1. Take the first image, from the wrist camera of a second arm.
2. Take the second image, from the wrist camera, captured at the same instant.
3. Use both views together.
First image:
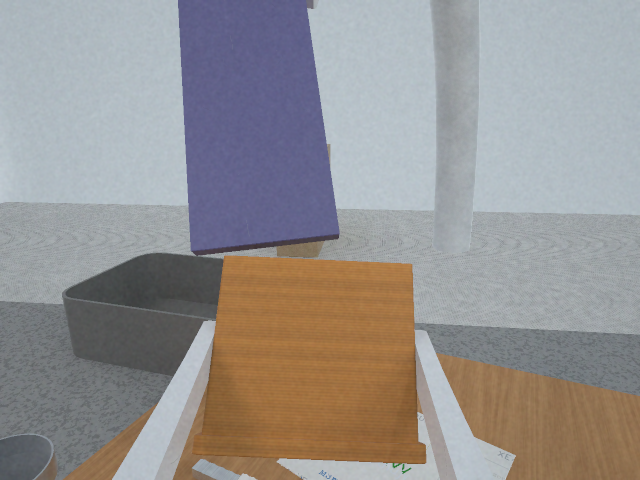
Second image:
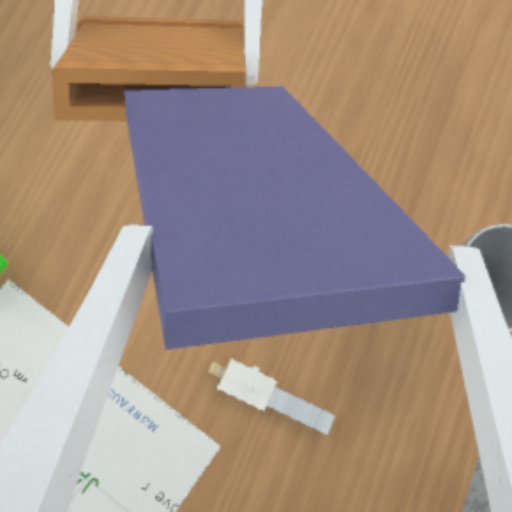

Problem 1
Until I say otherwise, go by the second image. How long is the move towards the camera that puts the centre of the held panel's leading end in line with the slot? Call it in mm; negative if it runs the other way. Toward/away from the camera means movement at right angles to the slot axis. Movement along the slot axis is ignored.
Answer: -4
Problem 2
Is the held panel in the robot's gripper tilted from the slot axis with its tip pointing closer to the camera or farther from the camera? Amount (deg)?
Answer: Farther, 7°
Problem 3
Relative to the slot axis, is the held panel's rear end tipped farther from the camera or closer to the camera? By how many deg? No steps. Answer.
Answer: Closer, 7°
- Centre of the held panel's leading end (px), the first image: (267, 245)
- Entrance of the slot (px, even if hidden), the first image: (318, 267)
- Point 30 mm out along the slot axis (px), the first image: (322, 166)
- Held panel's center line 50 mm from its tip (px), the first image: (250, 80)
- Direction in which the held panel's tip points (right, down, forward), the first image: [0.13, 0.96, -0.25]
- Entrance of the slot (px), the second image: (150, 96)
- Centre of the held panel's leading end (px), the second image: (206, 98)
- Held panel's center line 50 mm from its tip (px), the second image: (246, 171)
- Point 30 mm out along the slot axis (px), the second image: (137, 146)
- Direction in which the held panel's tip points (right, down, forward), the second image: [-0.29, -0.25, 0.92]
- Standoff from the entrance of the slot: 5 mm
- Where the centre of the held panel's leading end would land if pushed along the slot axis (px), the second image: (206, 91)
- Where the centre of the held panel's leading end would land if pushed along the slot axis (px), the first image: (265, 263)
